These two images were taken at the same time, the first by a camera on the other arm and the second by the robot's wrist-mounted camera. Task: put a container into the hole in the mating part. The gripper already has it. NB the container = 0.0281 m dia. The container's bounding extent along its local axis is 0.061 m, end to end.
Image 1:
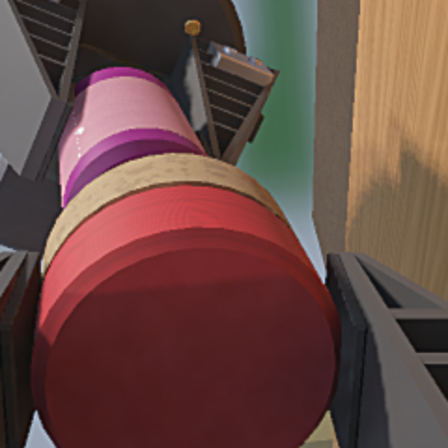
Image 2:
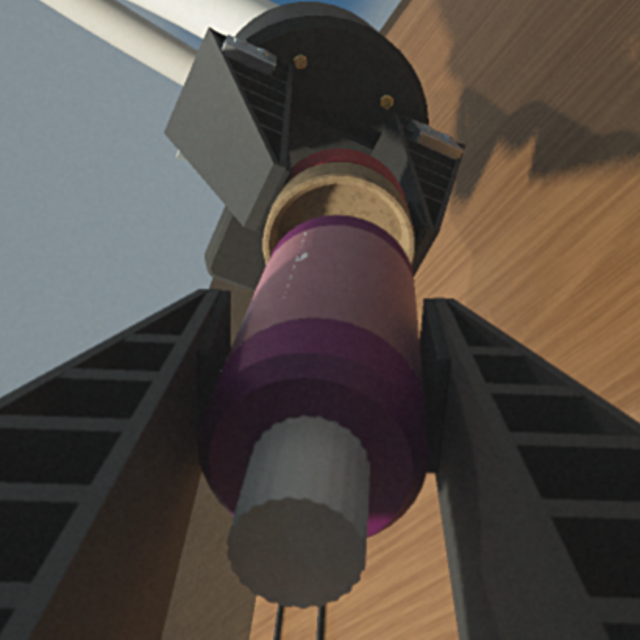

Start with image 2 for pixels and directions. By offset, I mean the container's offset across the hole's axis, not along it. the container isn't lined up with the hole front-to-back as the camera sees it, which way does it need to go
back, away from the camera
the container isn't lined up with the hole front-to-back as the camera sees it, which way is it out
forward, toward the camera
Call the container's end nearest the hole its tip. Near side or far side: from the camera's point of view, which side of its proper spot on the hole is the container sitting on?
Near side
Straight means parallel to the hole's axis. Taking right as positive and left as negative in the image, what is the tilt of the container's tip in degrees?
4°
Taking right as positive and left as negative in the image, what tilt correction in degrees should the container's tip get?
-4°
